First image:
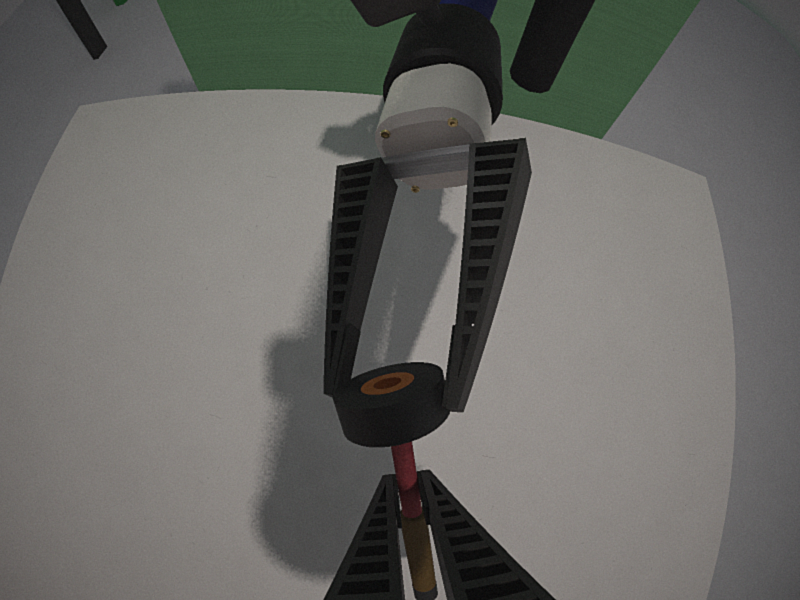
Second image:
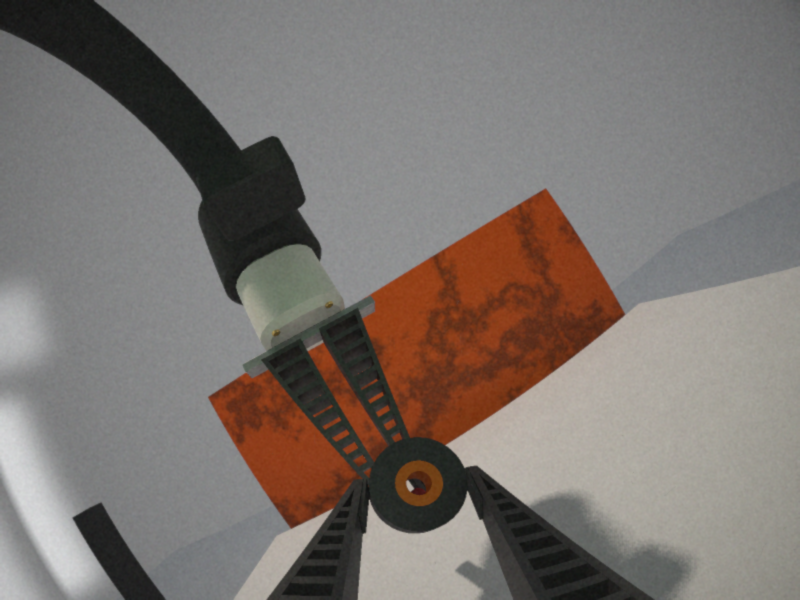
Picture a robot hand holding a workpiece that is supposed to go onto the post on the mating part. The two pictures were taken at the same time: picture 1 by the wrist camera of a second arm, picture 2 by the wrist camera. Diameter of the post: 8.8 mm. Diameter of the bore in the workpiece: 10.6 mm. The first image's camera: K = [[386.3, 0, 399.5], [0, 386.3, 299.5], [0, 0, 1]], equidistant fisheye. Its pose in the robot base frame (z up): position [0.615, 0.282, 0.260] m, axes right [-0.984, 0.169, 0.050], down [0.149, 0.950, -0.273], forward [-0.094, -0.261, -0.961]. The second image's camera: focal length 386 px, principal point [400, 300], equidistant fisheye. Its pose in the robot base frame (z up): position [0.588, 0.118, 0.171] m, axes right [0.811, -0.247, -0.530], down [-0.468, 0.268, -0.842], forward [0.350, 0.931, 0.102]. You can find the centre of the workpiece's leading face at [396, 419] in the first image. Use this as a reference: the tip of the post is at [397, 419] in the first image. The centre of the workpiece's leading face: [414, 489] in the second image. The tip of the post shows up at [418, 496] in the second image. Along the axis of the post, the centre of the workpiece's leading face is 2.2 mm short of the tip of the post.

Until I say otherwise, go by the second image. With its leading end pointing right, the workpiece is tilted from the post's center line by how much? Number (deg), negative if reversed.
-6
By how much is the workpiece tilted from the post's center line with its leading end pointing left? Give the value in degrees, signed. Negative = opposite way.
6
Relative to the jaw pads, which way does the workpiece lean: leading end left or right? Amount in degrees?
left, 8°
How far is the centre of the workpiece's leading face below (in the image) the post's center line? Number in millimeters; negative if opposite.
-3
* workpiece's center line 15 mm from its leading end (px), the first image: [387, 383]
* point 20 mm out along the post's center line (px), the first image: [390, 373]
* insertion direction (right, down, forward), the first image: [0.13, 0.97, 0.18]
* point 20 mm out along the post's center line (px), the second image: [420, 490]
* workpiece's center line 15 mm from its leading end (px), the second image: [419, 483]
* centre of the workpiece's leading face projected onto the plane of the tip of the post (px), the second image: [414, 490]
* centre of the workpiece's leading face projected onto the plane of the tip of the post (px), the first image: [397, 424]
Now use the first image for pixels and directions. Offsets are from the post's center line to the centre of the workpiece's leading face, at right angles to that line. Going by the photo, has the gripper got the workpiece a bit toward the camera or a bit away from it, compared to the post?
A bit toward the camera, 4 mm.
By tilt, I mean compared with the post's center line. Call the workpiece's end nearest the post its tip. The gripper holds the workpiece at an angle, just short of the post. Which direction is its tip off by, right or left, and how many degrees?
Right, 5 degrees
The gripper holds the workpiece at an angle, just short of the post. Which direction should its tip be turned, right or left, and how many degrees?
Left, 5 degrees
